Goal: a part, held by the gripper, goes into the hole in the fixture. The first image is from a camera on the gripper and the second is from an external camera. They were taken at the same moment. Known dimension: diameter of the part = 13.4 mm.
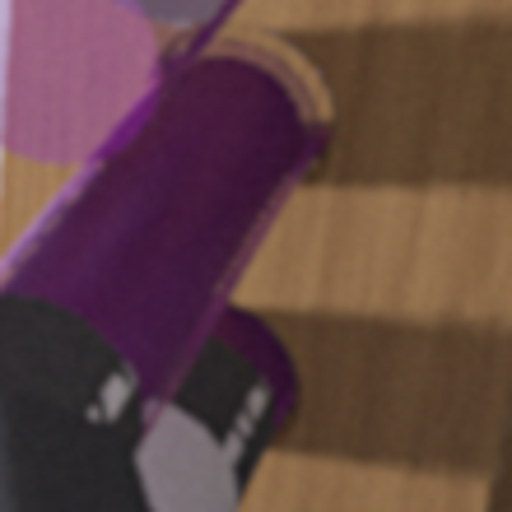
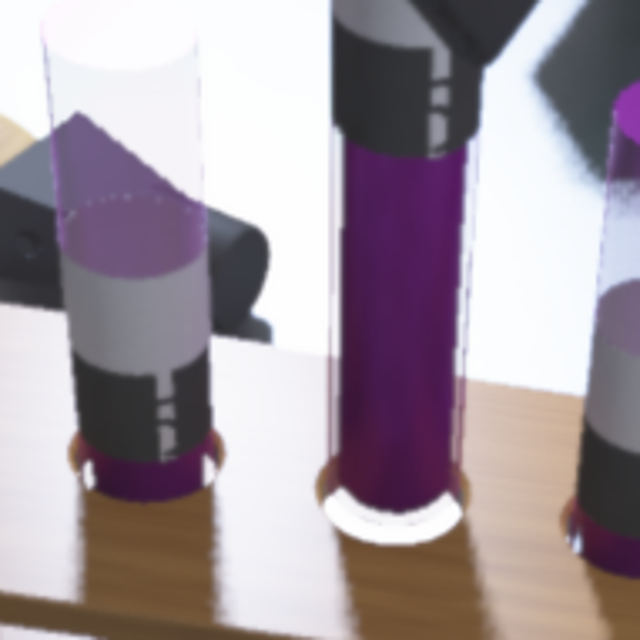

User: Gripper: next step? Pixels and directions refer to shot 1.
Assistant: It's lined up and straight, so slide it straight in.
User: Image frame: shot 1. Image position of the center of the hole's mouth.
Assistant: [240, 112]
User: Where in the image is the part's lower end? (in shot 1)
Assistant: [238, 112]
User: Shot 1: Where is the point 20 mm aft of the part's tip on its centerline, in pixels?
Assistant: [158, 224]
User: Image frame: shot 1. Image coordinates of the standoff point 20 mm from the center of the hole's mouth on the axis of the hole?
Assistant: [159, 224]
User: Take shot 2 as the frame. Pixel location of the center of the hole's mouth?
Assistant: [393, 489]
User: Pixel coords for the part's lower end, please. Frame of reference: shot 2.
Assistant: [393, 487]
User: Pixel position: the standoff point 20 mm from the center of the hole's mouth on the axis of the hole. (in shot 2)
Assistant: [398, 328]
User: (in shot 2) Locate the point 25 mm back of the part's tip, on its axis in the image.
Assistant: [400, 283]
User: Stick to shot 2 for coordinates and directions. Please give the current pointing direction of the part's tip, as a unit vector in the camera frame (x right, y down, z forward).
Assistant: [-0.12, 0.67, 0.73]
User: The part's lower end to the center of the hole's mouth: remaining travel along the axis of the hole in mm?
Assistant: 0.2 mm
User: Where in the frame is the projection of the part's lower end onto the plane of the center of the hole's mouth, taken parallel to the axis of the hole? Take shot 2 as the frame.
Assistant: [393, 489]
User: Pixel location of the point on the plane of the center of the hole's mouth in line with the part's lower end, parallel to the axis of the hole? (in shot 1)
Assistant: [238, 111]
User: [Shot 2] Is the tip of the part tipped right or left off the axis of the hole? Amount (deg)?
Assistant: 0.1° left
